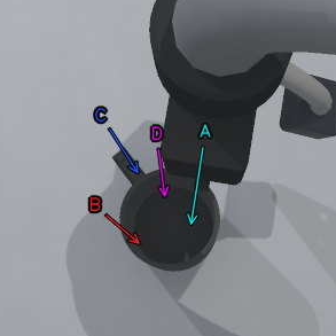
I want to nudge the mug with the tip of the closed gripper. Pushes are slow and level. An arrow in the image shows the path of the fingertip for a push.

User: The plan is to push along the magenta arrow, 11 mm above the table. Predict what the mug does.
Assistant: It slides along with almost no turn.
